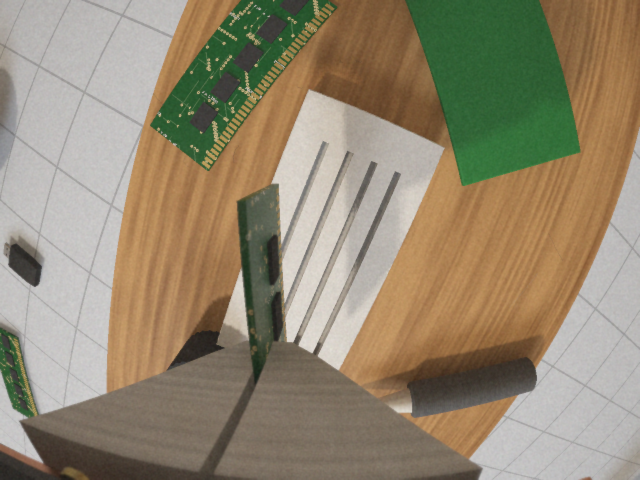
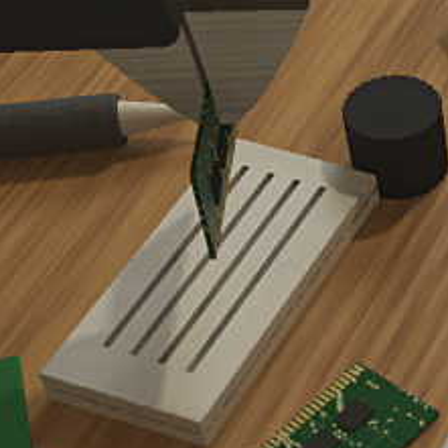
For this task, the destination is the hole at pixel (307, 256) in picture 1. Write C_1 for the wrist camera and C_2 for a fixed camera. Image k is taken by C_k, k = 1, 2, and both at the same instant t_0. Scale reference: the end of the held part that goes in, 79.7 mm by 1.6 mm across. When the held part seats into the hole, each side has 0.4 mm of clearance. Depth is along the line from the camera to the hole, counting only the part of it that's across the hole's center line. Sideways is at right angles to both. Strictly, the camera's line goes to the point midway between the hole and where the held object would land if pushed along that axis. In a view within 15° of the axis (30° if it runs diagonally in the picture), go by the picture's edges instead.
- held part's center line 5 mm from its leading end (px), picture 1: (280, 335)
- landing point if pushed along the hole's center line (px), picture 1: (295, 281)
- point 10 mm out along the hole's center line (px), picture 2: (226, 243)
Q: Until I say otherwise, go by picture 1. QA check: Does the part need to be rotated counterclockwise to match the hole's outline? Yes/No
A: No
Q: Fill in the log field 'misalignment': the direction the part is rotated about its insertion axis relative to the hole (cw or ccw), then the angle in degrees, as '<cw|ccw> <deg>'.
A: ccw 23
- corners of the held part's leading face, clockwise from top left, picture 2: (242, 70), (248, 70), (217, 255), (211, 255)
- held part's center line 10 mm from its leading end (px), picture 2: (224, 132)
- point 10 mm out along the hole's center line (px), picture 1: (305, 265)
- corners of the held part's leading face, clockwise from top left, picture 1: (272, 190), (279, 190), (293, 424), (289, 424)
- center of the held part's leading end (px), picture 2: (230, 158)
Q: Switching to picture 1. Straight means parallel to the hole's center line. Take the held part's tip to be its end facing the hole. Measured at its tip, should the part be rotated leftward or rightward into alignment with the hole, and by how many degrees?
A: Leftward, 2°
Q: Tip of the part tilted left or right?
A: Right
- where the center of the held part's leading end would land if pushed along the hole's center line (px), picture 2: (252, 243)
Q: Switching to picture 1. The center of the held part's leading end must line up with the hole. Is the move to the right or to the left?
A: right
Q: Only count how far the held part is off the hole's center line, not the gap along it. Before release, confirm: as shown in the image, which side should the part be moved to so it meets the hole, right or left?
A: Right
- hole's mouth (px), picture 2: (232, 267)
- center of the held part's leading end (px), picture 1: (283, 326)
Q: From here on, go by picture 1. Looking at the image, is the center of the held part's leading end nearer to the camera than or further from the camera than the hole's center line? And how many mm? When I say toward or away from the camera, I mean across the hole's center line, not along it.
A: 10.7 mm further
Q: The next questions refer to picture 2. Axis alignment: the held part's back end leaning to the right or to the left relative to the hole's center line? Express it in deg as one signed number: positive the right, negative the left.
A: 1
